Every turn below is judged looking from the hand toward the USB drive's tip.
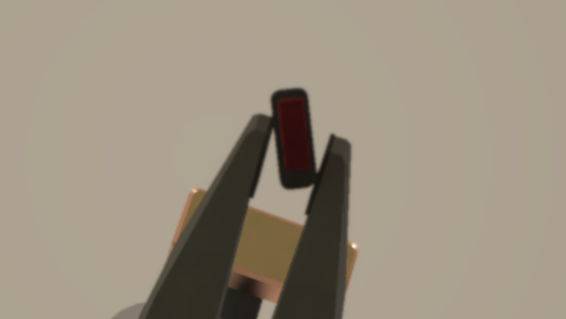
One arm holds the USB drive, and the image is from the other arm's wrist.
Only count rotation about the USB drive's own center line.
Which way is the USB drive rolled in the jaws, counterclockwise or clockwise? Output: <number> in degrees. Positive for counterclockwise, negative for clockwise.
-23
